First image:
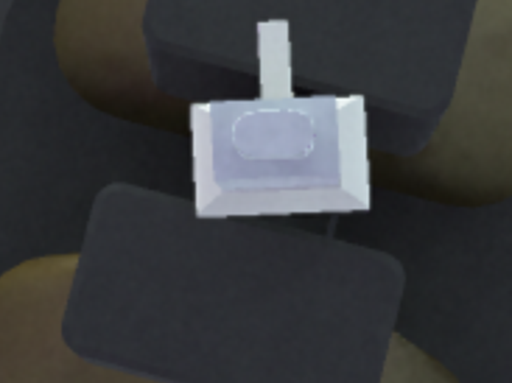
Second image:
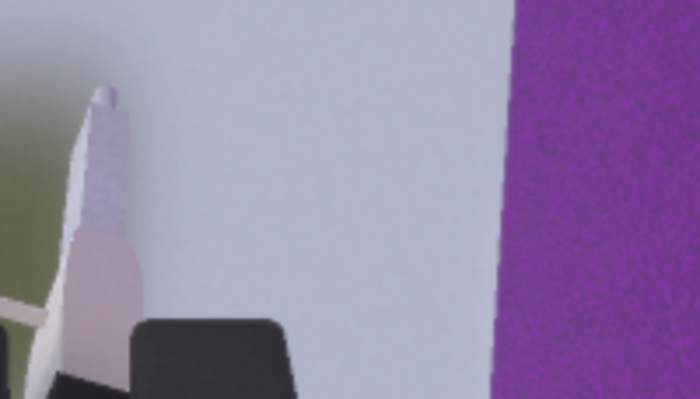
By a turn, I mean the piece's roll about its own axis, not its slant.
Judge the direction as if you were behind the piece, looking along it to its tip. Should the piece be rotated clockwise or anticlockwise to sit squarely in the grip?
anticlockwise
